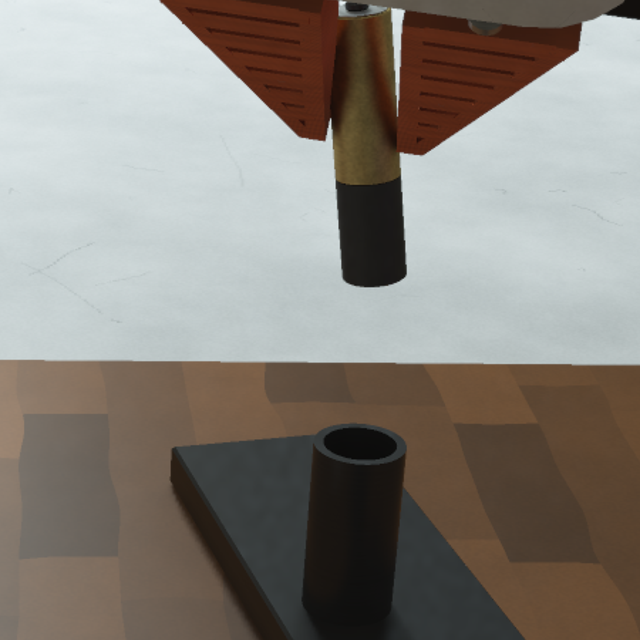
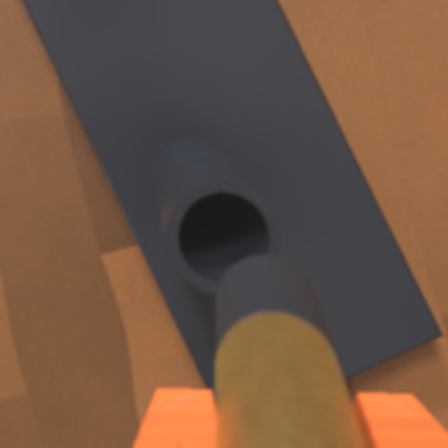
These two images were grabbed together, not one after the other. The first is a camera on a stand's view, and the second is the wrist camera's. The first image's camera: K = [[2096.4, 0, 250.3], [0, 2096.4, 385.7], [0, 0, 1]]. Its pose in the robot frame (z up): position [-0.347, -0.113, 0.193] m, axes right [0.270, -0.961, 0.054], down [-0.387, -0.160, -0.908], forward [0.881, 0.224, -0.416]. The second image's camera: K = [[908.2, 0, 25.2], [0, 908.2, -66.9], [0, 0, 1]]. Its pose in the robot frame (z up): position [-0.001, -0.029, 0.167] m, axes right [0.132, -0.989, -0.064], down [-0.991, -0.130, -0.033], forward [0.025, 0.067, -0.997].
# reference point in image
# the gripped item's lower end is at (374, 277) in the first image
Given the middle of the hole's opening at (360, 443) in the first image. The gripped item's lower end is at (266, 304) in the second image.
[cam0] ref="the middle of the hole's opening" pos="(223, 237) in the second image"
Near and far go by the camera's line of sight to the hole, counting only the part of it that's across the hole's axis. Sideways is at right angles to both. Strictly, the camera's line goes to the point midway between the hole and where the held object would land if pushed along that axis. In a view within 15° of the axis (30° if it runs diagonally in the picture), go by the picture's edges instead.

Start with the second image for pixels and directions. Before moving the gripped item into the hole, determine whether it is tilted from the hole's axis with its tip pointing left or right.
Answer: right
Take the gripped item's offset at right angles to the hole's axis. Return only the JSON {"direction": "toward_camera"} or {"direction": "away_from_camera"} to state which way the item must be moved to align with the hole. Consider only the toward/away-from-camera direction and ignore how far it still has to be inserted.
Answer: {"direction": "away_from_camera"}
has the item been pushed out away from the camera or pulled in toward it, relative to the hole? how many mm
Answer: pulled in toward the camera, 1.5 mm
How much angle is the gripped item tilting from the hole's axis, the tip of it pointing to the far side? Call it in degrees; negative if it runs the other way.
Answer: 5
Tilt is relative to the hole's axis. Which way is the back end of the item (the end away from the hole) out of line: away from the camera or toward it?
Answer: Toward it
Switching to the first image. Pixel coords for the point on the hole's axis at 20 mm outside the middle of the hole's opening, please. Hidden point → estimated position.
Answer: (369, 333)
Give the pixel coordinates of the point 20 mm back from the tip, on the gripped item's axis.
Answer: (366, 158)
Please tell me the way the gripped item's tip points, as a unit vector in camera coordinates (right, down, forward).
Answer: [0.08, 0.92, 0.38]
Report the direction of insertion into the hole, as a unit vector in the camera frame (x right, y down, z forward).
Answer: [-0.05, 0.91, 0.42]
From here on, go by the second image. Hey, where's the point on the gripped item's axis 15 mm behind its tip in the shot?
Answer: (275, 363)
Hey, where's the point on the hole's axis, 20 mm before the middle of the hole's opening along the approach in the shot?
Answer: (250, 290)
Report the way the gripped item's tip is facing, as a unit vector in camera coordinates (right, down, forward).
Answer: [0.20, 0.05, 0.98]
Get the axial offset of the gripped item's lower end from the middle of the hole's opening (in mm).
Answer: 29.3
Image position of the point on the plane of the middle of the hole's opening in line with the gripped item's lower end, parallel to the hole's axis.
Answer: (223, 225)
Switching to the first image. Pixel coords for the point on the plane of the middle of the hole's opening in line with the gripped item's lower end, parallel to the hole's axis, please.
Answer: (360, 439)
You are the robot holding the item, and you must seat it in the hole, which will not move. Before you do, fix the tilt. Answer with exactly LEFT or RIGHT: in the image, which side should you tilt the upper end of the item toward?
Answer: RIGHT
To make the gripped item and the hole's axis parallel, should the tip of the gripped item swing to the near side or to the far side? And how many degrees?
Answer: 2 degrees to the far side
